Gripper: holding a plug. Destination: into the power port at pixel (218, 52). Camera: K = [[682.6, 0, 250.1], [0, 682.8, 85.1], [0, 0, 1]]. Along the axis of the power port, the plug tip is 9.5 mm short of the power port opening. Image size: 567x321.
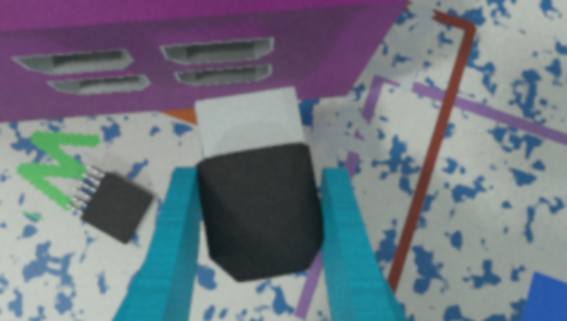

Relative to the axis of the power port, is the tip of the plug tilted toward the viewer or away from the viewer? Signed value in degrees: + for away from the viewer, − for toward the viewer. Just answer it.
0
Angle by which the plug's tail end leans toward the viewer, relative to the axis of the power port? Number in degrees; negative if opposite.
0
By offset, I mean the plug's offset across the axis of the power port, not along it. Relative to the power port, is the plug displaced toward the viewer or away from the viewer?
Away from the viewer
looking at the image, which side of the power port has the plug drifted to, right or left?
right
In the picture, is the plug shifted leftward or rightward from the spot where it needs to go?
It's shifted rightward.
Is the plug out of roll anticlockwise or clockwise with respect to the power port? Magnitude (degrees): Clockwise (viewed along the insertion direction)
6 degrees clockwise
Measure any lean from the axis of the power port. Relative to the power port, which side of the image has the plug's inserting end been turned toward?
Left
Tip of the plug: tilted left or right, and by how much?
Left by 5°
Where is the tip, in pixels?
(242, 100)
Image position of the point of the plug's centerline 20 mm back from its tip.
(257, 188)
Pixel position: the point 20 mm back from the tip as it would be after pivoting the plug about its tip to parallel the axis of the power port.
(249, 189)
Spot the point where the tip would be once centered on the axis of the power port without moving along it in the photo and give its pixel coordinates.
(221, 95)
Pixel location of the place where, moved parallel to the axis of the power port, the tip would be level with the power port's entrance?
(239, 59)
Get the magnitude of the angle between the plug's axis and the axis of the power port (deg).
5
